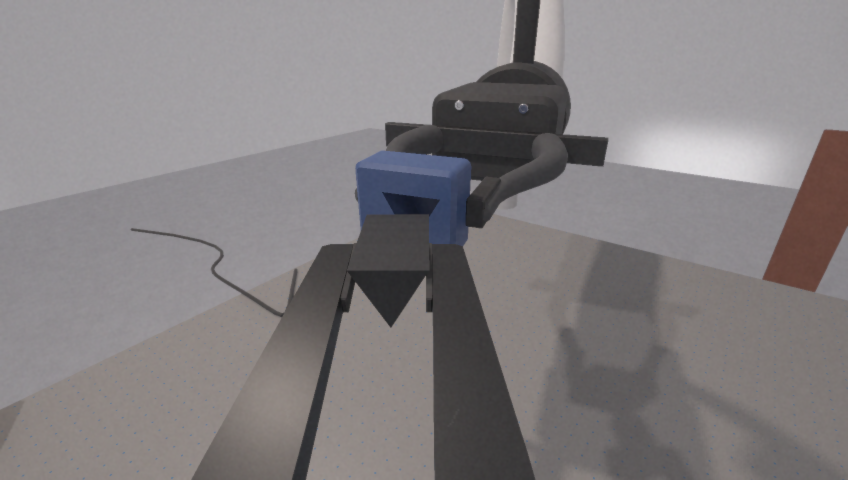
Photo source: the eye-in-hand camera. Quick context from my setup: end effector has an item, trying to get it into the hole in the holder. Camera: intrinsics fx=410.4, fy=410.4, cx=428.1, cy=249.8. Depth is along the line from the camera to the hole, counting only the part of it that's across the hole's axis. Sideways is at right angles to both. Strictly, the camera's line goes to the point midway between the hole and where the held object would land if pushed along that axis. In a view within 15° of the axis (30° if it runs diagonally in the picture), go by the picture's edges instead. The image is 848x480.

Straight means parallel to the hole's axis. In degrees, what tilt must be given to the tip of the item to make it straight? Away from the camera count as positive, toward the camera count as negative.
-15°

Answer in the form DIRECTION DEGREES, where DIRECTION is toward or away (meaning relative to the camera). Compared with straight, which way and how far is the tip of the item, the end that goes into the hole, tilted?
away 15

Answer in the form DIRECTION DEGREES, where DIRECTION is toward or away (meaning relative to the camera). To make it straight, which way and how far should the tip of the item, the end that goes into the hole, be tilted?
toward 15

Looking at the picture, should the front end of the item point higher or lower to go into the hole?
lower

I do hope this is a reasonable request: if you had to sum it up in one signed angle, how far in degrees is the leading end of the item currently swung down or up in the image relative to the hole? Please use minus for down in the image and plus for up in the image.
+15°

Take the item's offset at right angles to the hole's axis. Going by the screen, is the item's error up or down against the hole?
The error is down on the screen.

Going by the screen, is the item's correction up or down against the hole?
The correction is up on the screen.

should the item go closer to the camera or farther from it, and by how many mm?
farther from the camera, 1 mm

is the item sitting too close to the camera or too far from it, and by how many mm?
too close to the camera, 1 mm

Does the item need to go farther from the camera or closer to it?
Farther from the camera, by 1 mm.
